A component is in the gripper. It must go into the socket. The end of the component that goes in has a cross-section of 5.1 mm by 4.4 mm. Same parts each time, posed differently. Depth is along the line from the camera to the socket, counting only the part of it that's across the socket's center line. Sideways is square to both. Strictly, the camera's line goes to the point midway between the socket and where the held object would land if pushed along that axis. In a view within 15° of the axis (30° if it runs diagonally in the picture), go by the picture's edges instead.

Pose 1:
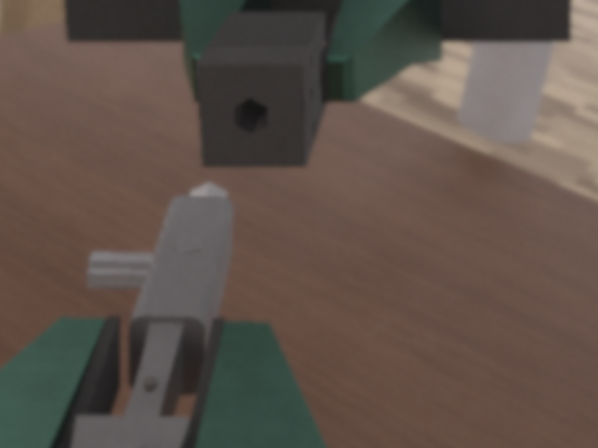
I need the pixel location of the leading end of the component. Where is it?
(209, 199)

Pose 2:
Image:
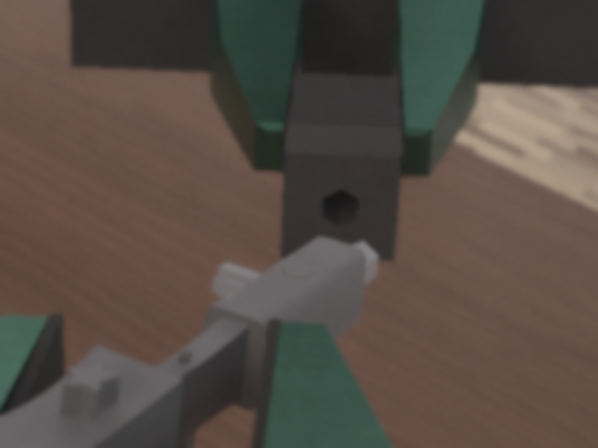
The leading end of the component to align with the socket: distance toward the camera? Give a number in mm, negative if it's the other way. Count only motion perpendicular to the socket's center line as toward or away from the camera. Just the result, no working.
-1
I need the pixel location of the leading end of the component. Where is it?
(362, 260)

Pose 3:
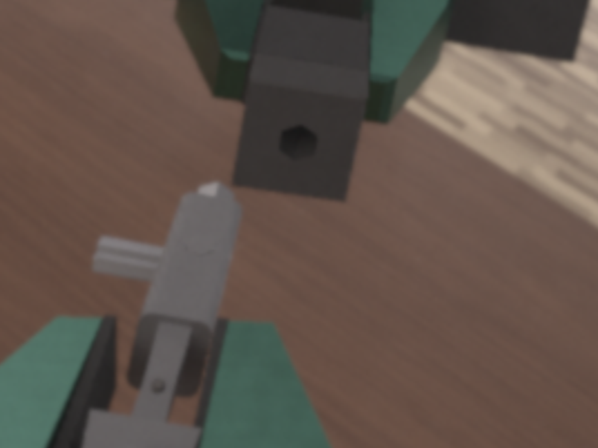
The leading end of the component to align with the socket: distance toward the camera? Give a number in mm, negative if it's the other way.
3
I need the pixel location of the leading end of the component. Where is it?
(215, 198)

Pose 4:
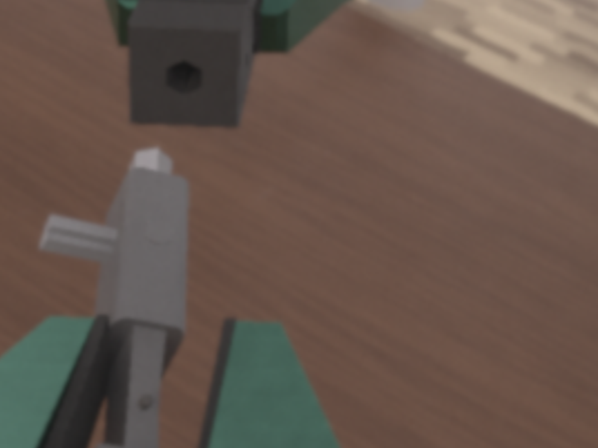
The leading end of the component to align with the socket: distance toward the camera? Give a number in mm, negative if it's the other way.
-1
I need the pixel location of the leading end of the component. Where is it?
(150, 163)

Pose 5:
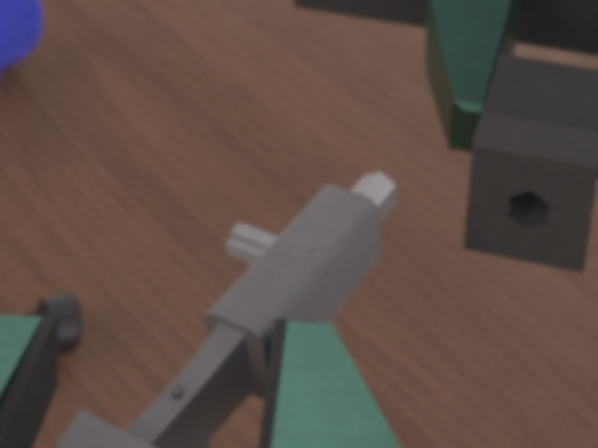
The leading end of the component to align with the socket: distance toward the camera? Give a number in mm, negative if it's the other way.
-2
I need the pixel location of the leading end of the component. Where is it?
(381, 188)

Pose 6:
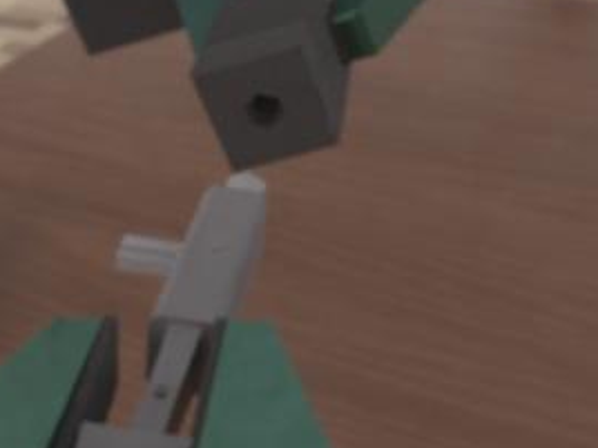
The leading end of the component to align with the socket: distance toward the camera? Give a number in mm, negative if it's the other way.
2
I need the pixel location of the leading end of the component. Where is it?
(246, 187)

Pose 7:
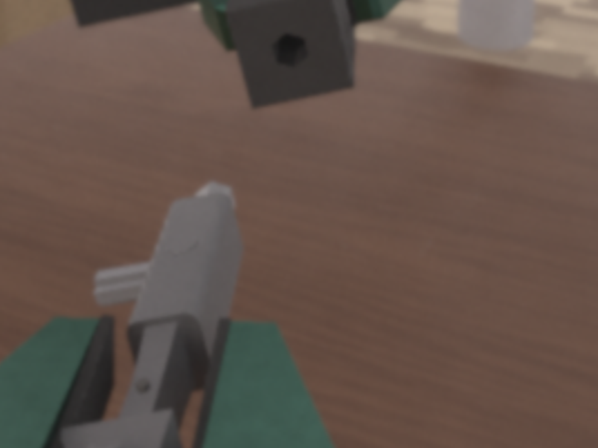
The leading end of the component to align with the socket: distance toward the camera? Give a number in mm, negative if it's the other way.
9
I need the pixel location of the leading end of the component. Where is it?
(215, 198)

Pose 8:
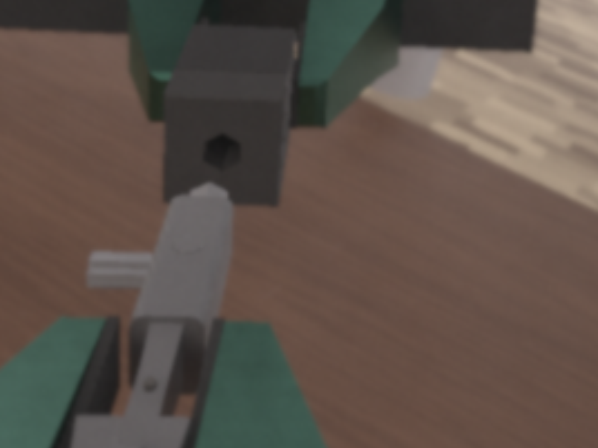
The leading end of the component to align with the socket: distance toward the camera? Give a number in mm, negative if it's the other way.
0
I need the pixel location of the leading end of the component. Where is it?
(209, 199)
